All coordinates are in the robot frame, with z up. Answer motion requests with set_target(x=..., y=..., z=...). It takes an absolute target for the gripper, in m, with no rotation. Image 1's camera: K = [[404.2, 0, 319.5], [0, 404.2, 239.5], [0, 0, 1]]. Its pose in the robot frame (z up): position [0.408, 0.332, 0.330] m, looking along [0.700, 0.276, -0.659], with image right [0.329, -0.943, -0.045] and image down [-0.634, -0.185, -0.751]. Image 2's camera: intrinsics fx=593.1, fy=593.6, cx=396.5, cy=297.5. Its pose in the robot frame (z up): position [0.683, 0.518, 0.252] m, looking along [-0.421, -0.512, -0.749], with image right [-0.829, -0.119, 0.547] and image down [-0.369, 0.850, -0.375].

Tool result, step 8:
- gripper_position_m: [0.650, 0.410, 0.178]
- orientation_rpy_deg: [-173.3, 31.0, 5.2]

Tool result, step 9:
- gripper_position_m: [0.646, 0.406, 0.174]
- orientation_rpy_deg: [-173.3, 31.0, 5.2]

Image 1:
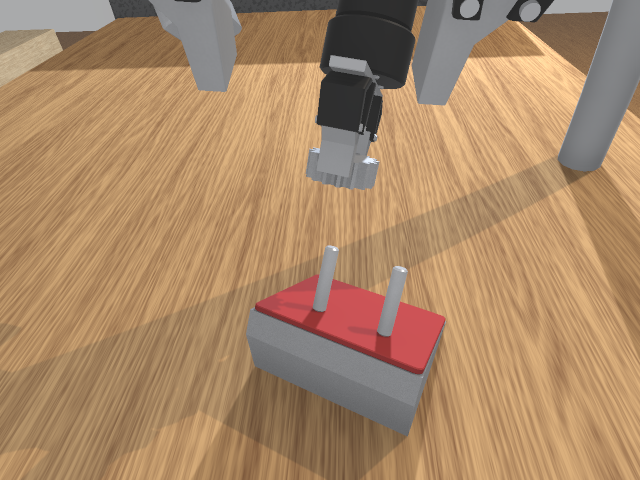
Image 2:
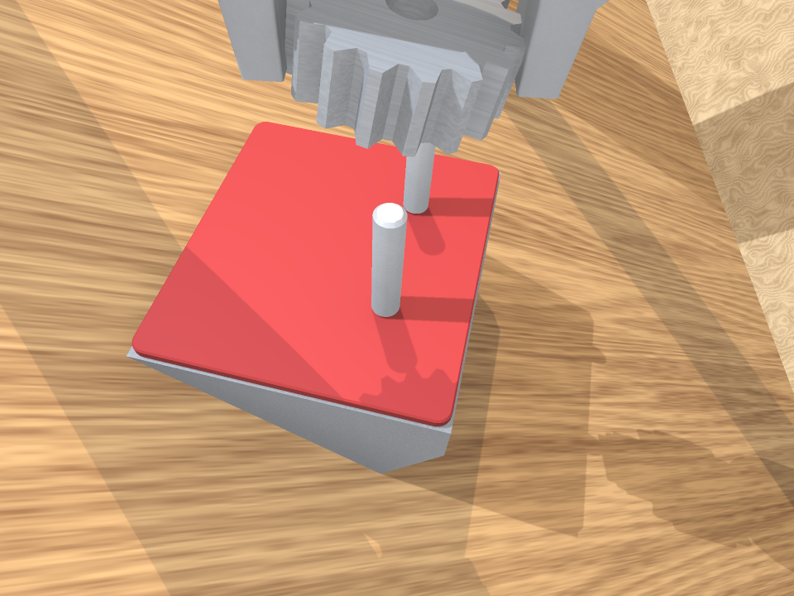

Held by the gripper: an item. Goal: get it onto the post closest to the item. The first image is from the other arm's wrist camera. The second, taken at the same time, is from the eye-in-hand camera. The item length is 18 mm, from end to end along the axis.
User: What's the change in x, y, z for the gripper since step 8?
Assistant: [-0.004, -0.004, -0.004]
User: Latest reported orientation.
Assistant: [-173.3, 31.0, 5.2]
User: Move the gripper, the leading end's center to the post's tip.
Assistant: set_target(x=0.620, y=0.404, z=0.131)
